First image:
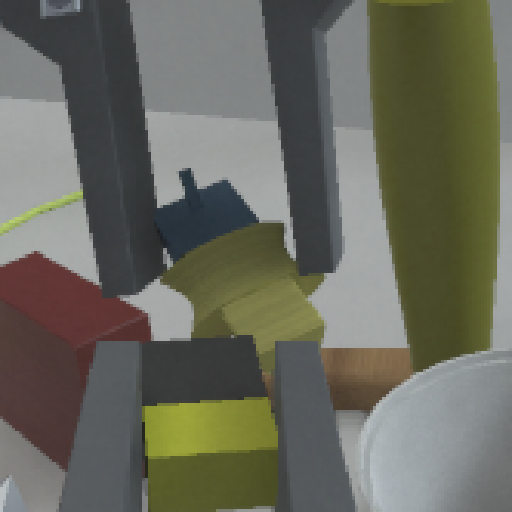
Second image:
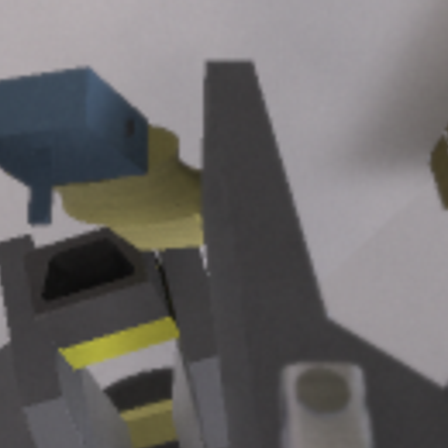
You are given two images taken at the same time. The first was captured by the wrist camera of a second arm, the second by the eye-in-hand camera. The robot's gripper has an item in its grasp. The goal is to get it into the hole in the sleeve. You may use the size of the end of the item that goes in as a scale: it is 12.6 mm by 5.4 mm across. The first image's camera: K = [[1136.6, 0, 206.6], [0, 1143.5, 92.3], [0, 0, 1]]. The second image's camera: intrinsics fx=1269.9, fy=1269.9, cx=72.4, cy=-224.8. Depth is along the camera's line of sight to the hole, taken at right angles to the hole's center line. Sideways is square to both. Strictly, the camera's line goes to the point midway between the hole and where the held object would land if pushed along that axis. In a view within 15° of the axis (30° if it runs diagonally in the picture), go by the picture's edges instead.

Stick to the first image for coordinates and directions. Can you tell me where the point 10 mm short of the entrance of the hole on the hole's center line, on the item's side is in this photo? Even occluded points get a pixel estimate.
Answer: (188, 323)
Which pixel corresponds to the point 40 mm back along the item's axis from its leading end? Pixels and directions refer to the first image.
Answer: (203, 224)
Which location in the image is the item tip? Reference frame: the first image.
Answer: (292, 353)
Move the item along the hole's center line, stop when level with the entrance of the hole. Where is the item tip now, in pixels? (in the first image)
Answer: (294, 360)
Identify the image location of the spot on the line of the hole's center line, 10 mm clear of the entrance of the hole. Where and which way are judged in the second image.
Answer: (67, 240)
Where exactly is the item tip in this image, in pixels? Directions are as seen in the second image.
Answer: (183, 227)
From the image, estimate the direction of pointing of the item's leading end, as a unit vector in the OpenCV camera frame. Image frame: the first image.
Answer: [0.33, 0.37, -0.87]
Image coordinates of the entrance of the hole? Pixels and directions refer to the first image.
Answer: (195, 364)
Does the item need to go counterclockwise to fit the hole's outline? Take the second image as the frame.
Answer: Yes
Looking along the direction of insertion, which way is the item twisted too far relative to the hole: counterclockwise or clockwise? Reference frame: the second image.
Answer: clockwise
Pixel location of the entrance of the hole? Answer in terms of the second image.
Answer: (84, 267)
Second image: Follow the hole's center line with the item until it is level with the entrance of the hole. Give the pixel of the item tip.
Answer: (185, 231)
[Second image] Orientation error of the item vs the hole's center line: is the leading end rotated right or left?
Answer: Right
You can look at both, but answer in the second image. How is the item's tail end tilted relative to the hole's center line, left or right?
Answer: Left
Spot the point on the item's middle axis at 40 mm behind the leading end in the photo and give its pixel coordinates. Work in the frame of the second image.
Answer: (48, 122)
